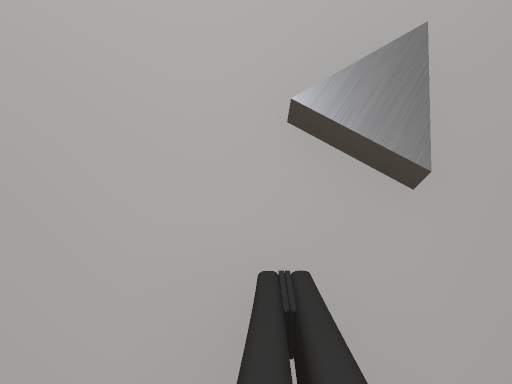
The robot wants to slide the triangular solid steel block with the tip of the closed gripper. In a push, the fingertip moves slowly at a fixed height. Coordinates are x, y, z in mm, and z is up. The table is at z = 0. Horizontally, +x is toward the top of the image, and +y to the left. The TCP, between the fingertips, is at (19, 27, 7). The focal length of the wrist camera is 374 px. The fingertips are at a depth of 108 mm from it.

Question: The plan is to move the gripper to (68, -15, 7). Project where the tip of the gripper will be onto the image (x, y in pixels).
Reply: (402, 147)

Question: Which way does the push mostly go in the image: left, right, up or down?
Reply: up

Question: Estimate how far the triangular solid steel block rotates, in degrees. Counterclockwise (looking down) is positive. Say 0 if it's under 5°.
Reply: 25

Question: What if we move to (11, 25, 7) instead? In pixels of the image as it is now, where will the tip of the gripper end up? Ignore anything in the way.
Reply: (290, 321)

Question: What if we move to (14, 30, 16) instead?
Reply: (274, 307)

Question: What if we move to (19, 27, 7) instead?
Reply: (283, 293)
